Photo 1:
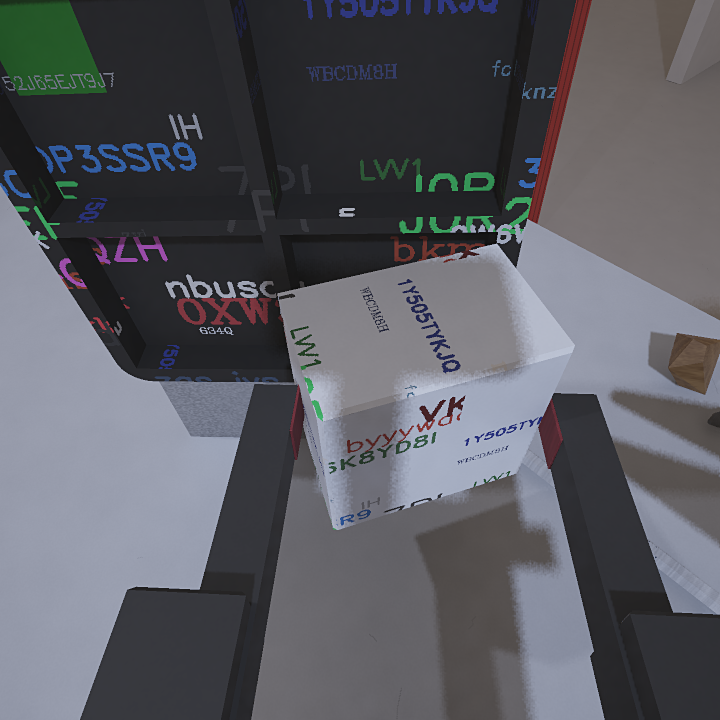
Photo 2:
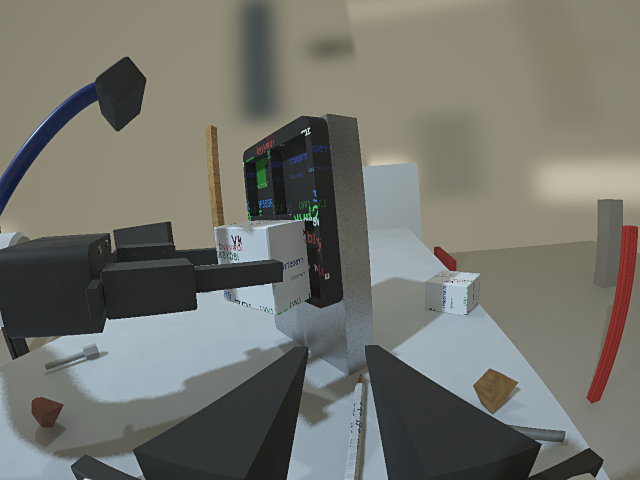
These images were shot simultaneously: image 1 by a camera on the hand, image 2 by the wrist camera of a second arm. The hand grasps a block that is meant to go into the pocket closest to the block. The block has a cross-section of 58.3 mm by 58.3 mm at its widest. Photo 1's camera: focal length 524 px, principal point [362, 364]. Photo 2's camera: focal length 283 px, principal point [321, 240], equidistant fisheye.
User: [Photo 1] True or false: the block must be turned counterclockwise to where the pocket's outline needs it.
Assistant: True
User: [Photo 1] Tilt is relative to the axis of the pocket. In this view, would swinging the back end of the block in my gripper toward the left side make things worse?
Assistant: No
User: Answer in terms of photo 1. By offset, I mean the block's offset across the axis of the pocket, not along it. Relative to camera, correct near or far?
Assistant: Far
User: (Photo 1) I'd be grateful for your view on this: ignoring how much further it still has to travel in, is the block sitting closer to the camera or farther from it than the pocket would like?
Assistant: closer
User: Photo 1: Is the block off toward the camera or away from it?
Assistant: toward
